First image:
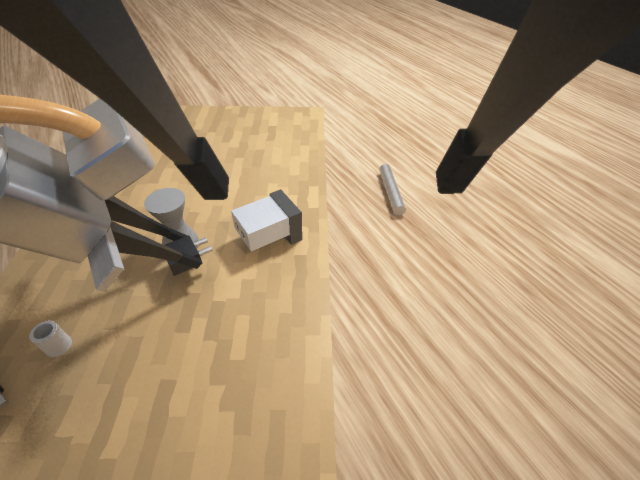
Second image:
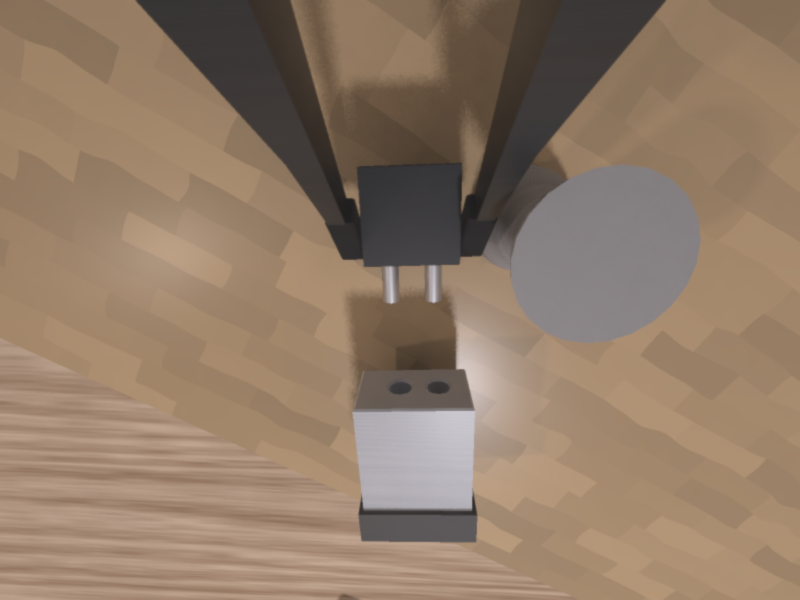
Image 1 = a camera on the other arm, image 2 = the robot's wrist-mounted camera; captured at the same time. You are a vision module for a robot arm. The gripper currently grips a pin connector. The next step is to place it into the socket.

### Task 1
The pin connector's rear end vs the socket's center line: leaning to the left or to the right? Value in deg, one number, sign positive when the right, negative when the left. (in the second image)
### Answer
1
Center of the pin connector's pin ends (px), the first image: (209, 244)
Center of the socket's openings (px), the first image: (239, 230)
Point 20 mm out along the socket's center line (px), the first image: (218, 239)
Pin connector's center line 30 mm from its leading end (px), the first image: (174, 258)
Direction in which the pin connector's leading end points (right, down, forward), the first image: [0.85, -0.38, 0.37]
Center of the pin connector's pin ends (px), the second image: (412, 299)
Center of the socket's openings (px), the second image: (419, 386)
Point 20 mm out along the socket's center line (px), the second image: (417, 328)
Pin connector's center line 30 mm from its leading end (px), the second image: (409, 191)
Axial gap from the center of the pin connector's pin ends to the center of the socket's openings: 29.1 mm
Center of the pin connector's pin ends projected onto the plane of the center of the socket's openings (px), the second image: (415, 386)
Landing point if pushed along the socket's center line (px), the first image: (240, 231)
